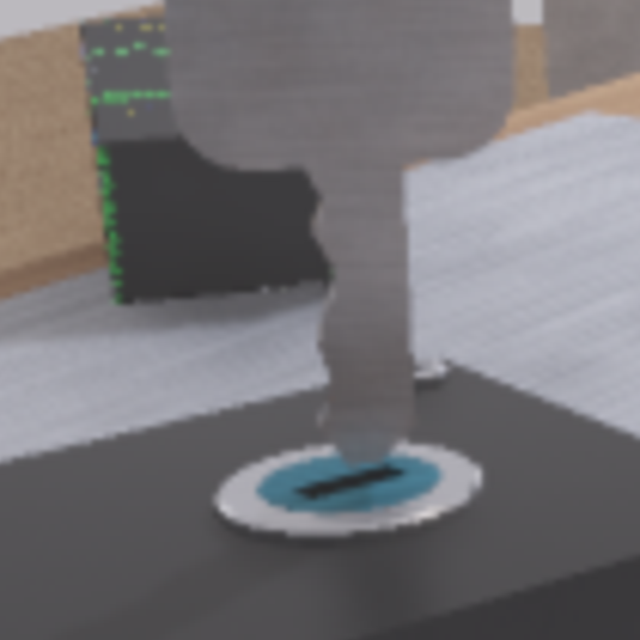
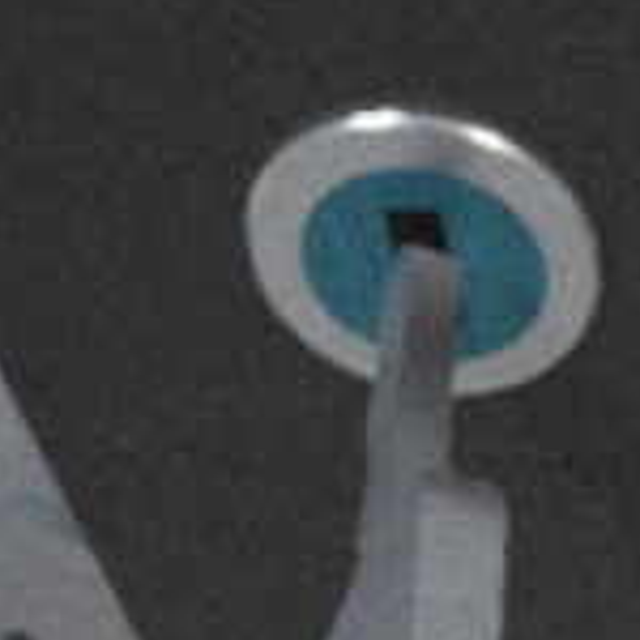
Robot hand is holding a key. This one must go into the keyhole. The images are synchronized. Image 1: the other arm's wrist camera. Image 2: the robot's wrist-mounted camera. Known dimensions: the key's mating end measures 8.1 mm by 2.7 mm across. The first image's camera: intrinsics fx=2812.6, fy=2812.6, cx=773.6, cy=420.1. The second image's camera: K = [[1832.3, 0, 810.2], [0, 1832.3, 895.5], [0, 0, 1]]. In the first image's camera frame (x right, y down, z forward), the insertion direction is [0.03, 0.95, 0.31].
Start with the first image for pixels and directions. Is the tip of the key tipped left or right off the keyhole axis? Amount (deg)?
Left, 1.6°

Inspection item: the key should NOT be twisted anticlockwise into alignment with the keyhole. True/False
False

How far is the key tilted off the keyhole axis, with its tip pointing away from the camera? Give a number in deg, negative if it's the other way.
1.5

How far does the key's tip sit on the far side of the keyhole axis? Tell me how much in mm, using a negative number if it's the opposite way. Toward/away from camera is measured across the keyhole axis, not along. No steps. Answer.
0.7
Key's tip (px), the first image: (363, 458)
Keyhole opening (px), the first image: (349, 482)
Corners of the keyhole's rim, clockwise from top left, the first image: (289, 490), (387, 464), (408, 474), (310, 500)
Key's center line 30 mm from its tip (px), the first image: (343, 74)
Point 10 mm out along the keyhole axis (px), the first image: (338, 357)
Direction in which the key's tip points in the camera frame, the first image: [0.00, 0.94, 0.33]
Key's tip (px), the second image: (418, 270)
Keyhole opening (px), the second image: (425, 270)
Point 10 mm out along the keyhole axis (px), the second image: (409, 395)
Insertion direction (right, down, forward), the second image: [-0.01, -0.87, 0.50]
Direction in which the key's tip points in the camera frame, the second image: [-0.05, -0.86, 0.51]
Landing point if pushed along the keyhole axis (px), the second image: (421, 250)
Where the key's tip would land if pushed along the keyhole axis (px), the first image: (365, 478)
